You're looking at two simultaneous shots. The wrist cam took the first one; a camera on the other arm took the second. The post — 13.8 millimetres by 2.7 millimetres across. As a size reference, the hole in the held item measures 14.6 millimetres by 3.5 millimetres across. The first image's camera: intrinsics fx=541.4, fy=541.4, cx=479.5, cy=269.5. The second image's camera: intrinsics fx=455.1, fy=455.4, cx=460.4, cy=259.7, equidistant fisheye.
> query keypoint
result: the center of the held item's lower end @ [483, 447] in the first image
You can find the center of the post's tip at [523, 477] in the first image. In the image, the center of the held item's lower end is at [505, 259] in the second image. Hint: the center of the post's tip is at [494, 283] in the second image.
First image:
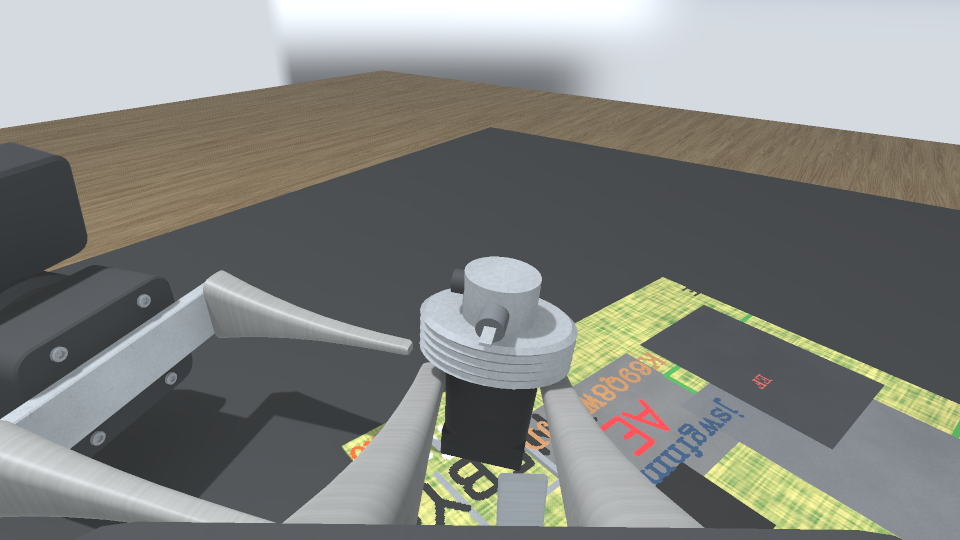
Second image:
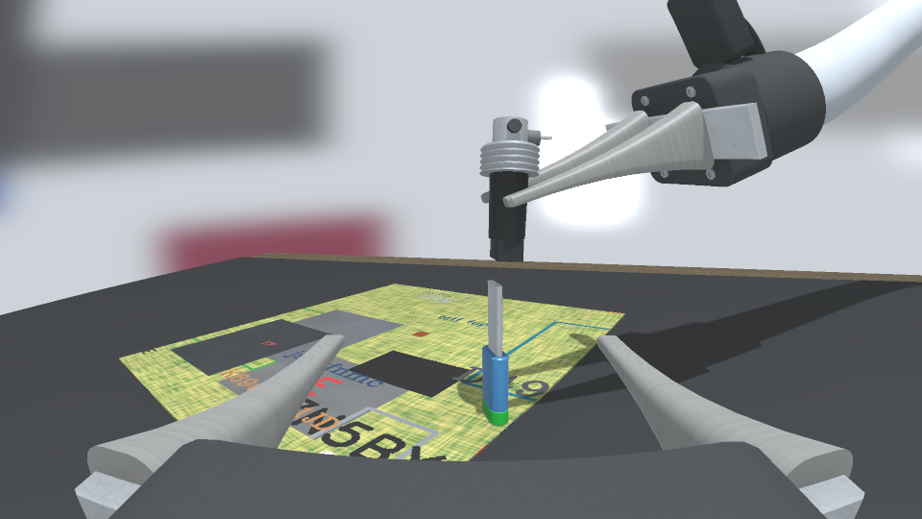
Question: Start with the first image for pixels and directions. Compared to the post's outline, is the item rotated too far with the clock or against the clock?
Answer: with
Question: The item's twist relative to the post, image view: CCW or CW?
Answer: CW
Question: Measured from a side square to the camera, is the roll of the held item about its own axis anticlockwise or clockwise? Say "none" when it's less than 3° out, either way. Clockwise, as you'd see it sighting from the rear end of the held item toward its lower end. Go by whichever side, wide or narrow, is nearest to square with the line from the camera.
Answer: Clockwise
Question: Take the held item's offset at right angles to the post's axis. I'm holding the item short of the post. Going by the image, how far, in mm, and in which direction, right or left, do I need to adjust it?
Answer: 11.0 mm, right
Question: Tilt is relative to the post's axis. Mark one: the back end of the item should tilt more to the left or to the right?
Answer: left
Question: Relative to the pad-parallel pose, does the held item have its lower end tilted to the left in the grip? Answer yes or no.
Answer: Yes
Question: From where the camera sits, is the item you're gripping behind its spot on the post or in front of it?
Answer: In front
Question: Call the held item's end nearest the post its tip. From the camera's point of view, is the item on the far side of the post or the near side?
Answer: The near side
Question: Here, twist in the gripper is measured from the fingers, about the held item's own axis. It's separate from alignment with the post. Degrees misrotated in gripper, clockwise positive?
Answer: +11°
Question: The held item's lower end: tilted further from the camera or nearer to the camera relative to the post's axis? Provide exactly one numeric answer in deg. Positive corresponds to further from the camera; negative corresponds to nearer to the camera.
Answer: +4
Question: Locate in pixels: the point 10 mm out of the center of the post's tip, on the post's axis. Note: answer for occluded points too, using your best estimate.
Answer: [525, 450]
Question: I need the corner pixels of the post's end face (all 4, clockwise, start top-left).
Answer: [498, 472], [547, 474], [548, 482], [498, 480]
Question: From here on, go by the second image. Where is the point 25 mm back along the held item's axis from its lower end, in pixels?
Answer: [508, 195]
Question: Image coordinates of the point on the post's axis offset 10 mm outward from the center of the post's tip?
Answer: [494, 259]
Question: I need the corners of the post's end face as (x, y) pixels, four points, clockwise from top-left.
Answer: [486, 280], [492, 279], [503, 286], [497, 286]
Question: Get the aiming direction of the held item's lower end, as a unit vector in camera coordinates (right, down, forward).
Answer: [-0.04, 1.00, 0.08]
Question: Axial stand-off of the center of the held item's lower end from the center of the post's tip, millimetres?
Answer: 11.7 mm
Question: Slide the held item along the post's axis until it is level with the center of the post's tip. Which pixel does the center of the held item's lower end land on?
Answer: [505, 288]
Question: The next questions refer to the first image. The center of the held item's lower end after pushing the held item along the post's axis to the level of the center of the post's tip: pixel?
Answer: [482, 478]
